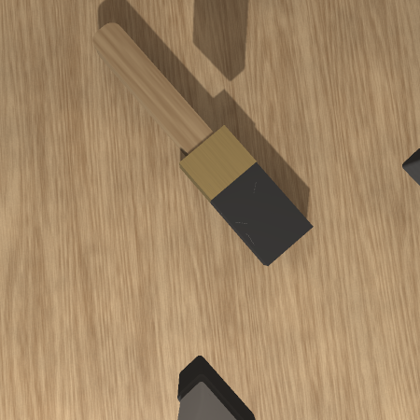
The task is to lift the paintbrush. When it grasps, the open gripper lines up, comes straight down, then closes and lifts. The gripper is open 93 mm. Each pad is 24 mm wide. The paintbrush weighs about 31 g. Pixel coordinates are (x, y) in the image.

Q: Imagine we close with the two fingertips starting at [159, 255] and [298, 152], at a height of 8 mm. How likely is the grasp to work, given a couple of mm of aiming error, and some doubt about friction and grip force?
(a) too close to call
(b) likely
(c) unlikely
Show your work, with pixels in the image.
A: Way in: clear.
The fingers overlap it by 5 mm from their tips.
Width at the pads: 31 mm
Once gripped, the pads press on it head-on.
Weight: about 31 g
Center of mass: [202, 148], 31 mm horizontally from the middle of where it's gripped
The pads can hold that.
Answer: b
